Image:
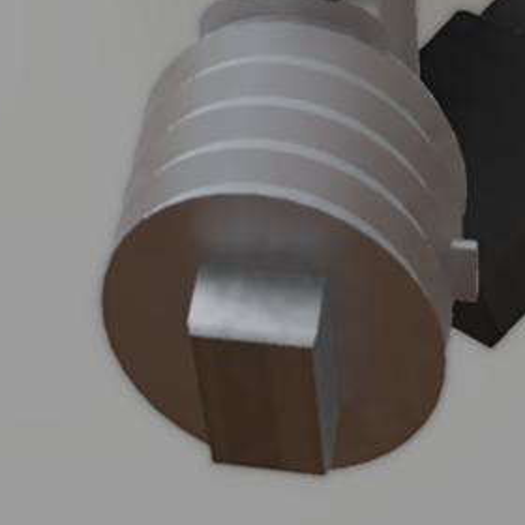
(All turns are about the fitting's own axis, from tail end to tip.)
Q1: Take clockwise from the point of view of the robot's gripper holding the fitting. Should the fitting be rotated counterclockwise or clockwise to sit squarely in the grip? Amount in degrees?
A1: clockwise, 16°
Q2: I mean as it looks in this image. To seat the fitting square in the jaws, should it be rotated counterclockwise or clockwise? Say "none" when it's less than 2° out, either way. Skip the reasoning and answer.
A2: counterclockwise
